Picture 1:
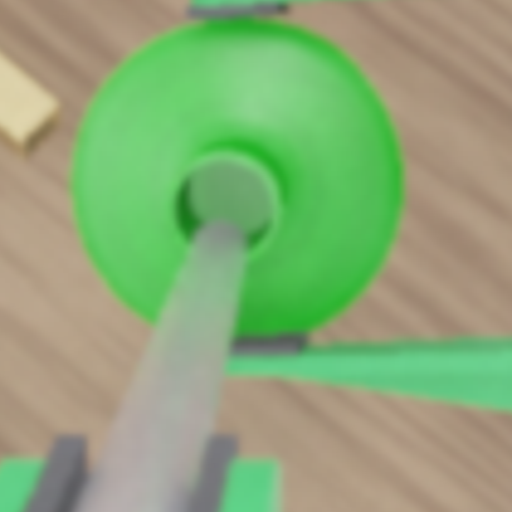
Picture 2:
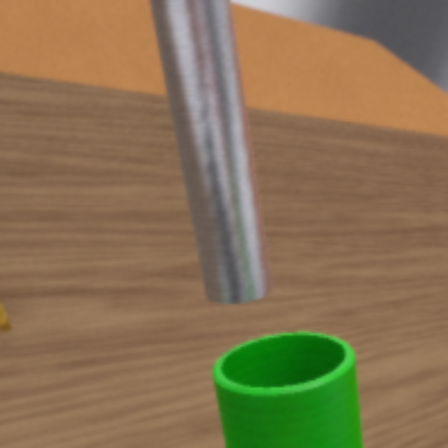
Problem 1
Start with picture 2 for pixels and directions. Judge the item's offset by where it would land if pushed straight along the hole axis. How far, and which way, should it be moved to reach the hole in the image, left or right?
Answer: 4.8 mm right
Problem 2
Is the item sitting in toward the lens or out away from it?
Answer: out
